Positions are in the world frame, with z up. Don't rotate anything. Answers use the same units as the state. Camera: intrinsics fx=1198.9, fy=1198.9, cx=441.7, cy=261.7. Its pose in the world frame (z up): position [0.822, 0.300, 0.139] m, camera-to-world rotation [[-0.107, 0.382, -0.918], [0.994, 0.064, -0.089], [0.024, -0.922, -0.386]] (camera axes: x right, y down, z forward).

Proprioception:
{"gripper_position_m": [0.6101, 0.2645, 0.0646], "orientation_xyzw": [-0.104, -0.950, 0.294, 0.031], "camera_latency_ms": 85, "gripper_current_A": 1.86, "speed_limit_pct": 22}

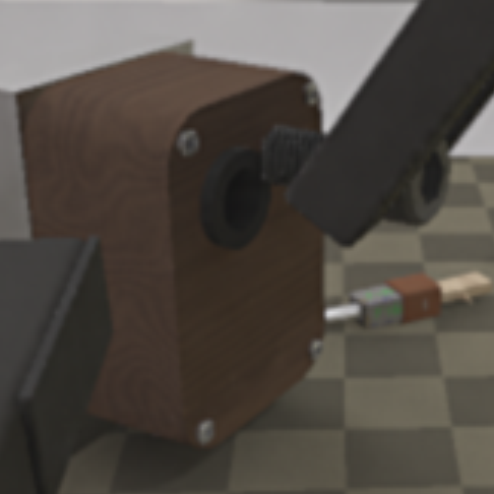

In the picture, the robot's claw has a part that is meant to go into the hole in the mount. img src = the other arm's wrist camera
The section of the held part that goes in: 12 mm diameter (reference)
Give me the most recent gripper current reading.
1.86 A
